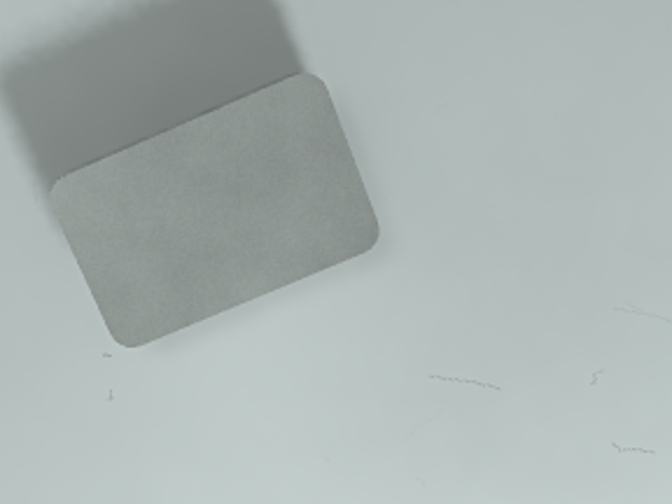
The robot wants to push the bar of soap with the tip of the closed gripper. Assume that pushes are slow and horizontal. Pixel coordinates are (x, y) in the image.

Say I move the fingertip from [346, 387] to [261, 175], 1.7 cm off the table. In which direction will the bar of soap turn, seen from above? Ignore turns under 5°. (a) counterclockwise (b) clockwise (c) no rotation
a
